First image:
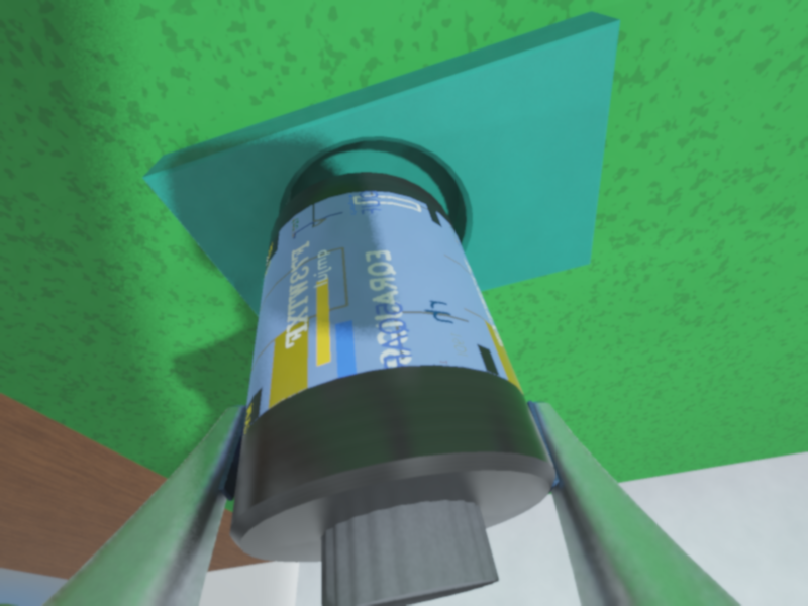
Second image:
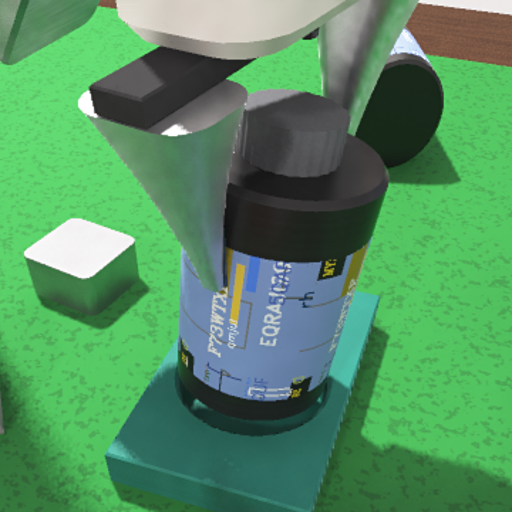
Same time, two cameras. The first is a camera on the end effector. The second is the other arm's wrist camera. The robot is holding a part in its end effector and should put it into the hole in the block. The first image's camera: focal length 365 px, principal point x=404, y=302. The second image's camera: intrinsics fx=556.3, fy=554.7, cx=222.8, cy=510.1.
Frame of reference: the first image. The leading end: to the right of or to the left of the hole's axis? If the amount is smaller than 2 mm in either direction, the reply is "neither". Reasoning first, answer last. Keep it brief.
Leading end at x=364, y=253, hole at x=378, y=235
Gap along the axis ≈ 8.5 mm
Pushed straight in, it lands at x=364, y=240
Its miss has a component of 13.7 px to the left
Scale that way ≈ 2.63 px/mm
Offset = 13.7 / 2.63 = 5.2 mm
So: left

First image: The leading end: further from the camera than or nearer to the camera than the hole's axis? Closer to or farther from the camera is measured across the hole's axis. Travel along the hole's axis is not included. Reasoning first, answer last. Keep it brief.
The first image: leading end at x=364, y=253, hole at x=378, y=235
The second image: leading end at x=251, y=371, hole at x=253, y=377
Let g be the gap along the axis, d the offset away from the first image's camera, and s the offset to the right in the first image
s ≈ -5.2 mm
In the first image it looks 6.4 mm out along the axis: 0.56 g + 0.83 d + 0.03 s = 6.4
In the second image it looks 2.5 mm out along the axis: 0.74 g - 0.36 d + 0.57 s = 2.5
Solving: g = 8.5 mm, d = 2.2 mm
So: further

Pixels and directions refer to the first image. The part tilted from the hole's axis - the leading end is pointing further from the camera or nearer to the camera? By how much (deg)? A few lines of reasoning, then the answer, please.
If it were straight, the part would be seen about 37° from end-on
It's seen about 40° from end-on
Its back end leans 40 - 37 = 3° further from the camera, so its leading end points nearer to the camera
So: nearer, 3°

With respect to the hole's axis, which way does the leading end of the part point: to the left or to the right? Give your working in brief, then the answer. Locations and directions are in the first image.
Leading end at x=364, y=253
50 mm back along its center line: x=380, y=369
If it were straight, that would be at x=366, y=365
The difference has a component of 14.0 px to the right
At about 3.68 px/mm, that's 14.0 / 3.68 = 3.8 mm
Its back end leans asin(3.8 / 50) = 4° that way, so its leading end points to the left
So: left
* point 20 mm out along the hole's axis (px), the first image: x=380, y=268
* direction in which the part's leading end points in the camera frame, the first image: [-0.16, -0.73, 0.66]
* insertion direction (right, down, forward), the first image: [-0.09, -0.70, 0.71]
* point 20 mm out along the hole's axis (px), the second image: x=255, y=342
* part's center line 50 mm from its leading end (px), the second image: x=269, y=265
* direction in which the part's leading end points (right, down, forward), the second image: [-0.09, 0.59, 0.81]
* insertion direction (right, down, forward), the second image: [-0.01, 0.56, 0.83]
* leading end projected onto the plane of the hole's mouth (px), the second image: x=250, y=385

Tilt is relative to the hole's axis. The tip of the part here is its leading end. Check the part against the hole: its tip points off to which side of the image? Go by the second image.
Left

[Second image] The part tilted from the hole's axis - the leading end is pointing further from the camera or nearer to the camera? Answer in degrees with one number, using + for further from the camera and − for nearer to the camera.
-2

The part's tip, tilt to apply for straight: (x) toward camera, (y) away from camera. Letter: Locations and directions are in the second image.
y
